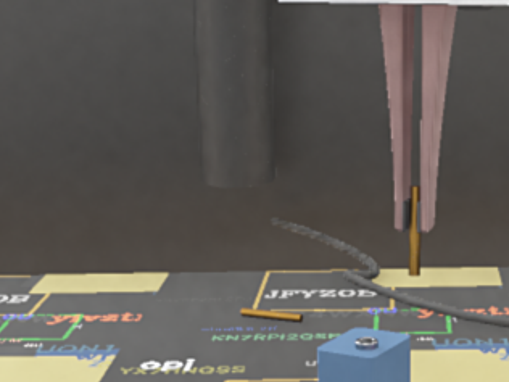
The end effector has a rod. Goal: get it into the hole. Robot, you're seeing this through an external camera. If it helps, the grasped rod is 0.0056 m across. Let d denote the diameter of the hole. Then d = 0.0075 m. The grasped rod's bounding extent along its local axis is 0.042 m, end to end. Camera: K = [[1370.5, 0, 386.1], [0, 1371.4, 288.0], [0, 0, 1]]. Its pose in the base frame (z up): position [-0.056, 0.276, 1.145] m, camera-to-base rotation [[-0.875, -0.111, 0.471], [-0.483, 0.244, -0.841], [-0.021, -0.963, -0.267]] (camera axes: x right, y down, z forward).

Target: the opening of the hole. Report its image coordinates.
(366, 340)

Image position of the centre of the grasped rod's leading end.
(414, 275)

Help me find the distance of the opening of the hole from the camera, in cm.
66.6 cm

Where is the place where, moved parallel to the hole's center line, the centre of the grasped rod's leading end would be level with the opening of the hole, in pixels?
(415, 345)

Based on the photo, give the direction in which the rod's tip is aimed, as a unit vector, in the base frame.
[0.00, 0.06, -1.00]

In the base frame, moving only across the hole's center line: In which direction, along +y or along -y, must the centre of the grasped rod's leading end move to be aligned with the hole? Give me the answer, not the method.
+y

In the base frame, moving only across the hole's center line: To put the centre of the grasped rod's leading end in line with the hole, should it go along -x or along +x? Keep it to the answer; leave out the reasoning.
+x

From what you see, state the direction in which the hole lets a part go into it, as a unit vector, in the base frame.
[0.00, 0.00, -1.00]

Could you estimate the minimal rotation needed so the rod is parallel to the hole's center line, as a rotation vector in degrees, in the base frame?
[-4, 0, 0]

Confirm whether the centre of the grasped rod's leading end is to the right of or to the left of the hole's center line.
right

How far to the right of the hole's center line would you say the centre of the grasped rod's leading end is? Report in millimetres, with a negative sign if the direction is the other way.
24

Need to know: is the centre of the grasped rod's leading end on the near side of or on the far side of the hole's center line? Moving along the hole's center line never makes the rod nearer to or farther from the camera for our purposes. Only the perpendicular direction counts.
near side
